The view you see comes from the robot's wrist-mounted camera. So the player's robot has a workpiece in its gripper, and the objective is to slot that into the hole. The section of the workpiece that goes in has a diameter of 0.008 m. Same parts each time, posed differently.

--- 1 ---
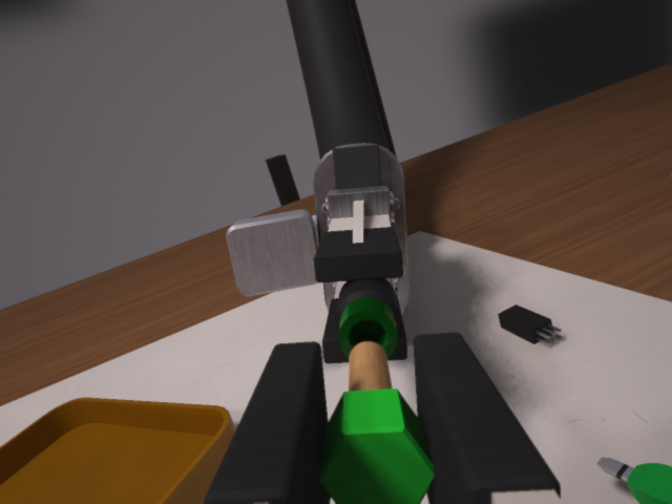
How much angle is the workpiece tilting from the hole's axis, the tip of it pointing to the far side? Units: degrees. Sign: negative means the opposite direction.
4

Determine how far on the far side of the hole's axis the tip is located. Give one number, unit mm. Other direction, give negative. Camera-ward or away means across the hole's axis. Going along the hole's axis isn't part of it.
-0.1

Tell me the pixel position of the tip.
[368, 359]

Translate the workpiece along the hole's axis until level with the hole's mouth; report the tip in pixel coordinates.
[367, 337]

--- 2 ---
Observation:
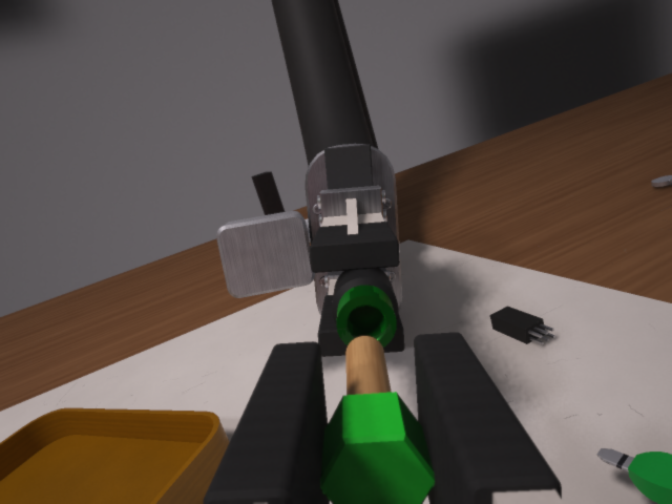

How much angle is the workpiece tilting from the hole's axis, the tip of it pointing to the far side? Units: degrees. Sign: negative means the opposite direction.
-2

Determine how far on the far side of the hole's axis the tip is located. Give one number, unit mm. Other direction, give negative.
2.8

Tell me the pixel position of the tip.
[364, 353]

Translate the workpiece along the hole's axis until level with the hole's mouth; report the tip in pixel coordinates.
[363, 336]

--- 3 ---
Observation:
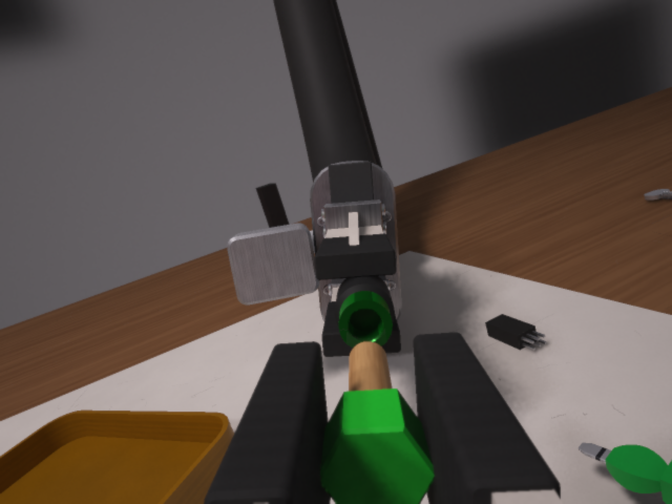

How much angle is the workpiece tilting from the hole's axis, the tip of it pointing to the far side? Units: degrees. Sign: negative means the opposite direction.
0

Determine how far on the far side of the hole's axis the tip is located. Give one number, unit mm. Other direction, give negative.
0.0

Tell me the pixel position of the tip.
[368, 359]

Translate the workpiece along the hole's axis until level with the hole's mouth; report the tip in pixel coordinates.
[365, 325]

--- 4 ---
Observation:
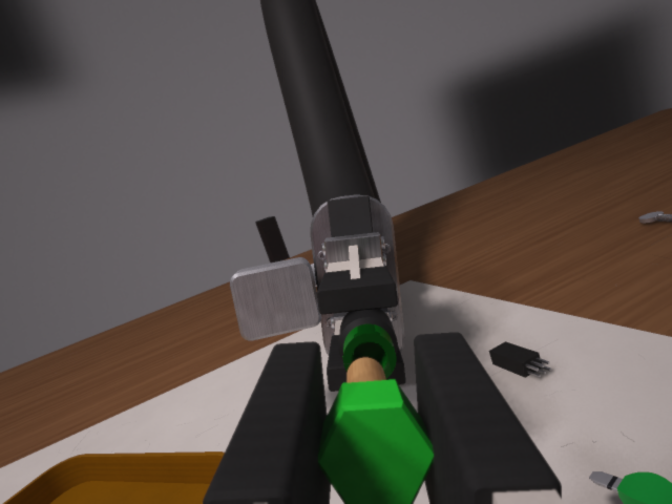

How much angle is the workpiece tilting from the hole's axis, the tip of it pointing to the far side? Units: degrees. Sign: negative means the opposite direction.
6

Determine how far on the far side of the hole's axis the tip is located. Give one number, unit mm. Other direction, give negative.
-4.1

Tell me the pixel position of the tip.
[365, 376]

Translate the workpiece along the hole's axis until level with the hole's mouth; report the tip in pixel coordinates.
[363, 344]

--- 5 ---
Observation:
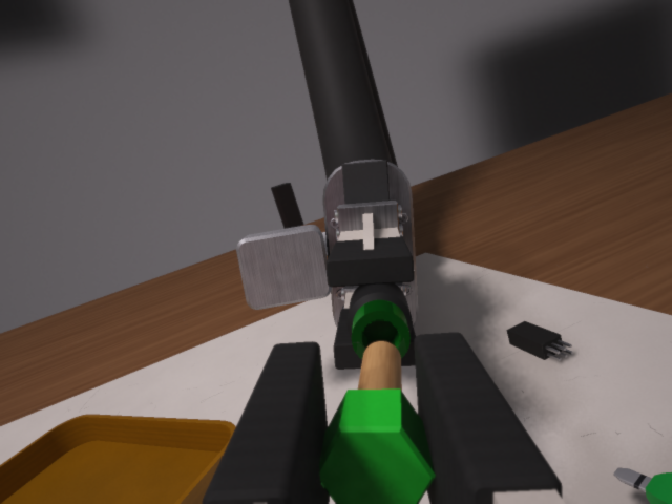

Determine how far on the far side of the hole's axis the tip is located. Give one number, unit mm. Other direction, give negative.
0.1

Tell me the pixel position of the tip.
[382, 359]

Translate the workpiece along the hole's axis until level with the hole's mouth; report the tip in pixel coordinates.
[380, 339]

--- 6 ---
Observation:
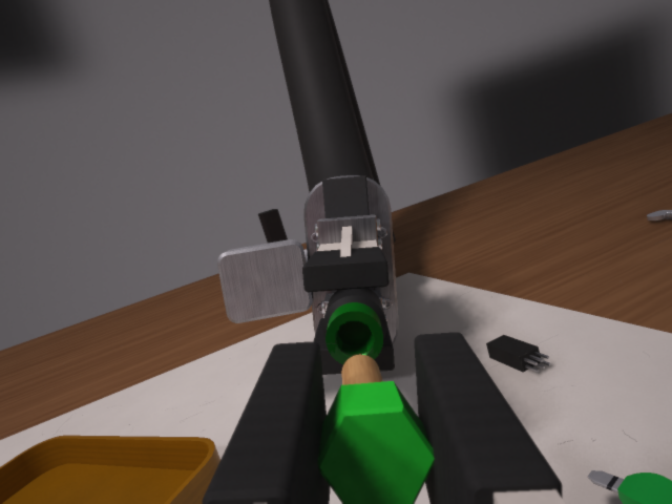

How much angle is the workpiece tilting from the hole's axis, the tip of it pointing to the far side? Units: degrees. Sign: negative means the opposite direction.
5

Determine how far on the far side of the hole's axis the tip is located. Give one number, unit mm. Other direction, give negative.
3.3

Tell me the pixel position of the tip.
[360, 373]

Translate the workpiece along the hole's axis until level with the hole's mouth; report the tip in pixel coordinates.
[360, 352]

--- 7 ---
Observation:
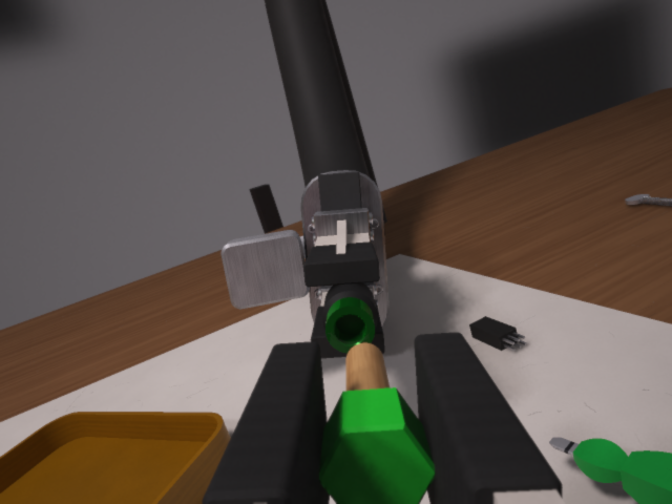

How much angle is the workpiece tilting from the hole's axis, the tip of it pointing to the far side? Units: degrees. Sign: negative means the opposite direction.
1

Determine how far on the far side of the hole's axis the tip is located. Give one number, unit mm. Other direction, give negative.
-3.8

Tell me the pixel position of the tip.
[364, 360]

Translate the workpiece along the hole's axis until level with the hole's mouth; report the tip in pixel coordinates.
[360, 316]

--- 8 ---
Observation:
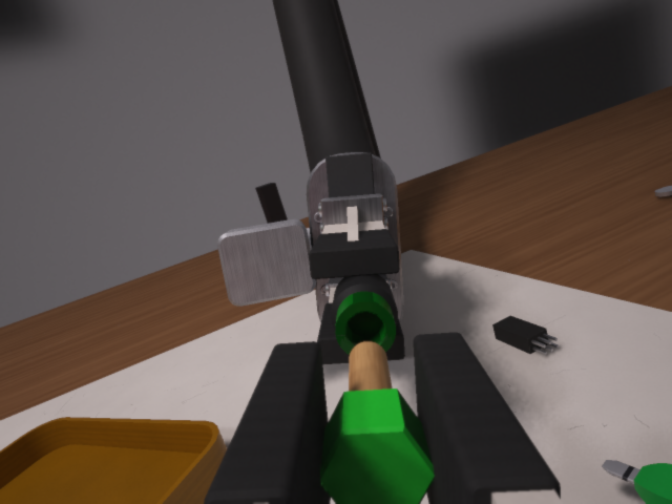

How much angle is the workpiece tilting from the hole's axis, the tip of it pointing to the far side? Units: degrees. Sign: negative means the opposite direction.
0

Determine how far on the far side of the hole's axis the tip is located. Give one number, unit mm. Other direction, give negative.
3.4

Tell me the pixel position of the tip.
[368, 359]

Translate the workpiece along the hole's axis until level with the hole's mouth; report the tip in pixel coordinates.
[366, 344]
